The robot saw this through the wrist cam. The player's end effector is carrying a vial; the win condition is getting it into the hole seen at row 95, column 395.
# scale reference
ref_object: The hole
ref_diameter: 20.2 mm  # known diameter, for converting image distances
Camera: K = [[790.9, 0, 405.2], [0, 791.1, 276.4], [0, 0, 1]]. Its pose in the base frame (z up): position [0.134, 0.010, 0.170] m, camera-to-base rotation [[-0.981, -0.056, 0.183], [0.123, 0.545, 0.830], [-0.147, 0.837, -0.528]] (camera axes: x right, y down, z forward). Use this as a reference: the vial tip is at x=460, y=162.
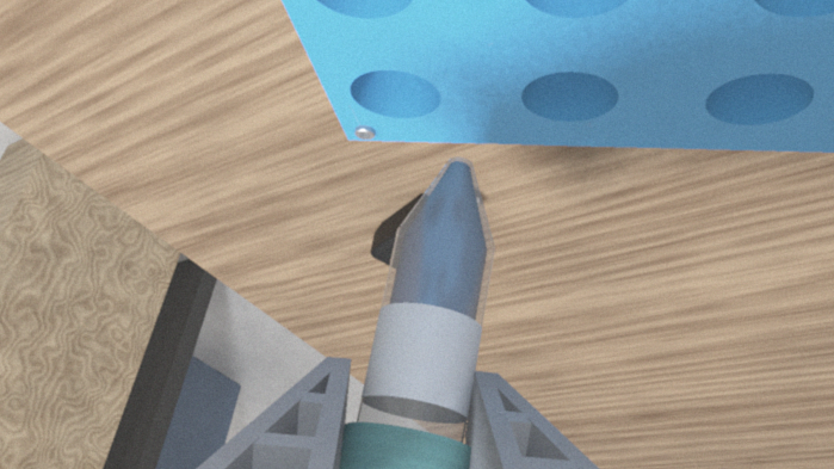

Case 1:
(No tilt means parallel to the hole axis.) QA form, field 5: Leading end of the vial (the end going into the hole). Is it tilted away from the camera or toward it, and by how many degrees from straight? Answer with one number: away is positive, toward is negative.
3°

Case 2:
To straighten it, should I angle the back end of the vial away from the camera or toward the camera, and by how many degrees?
Away from the camera, 3 degrees

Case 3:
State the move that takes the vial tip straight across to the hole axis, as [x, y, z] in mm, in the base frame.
[17.0, 7.9, -2.1]

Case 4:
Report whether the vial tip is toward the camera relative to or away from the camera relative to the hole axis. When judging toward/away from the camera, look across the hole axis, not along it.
toward

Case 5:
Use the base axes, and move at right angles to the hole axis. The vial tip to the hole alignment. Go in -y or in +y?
+y

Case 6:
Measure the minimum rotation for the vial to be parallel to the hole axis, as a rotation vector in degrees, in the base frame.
[-3, -4, 1]

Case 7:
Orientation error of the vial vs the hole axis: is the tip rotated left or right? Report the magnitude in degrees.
5° right
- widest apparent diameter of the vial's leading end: 24 px
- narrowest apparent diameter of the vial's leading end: 12 px
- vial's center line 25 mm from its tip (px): x=438, y=278
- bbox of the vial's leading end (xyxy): [448, 156, 472, 168]
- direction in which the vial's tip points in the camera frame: [0.19, -0.92, 0.34]
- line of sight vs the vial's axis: 62°
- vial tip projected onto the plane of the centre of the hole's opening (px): x=469, y=76
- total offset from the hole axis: 18.9 mm
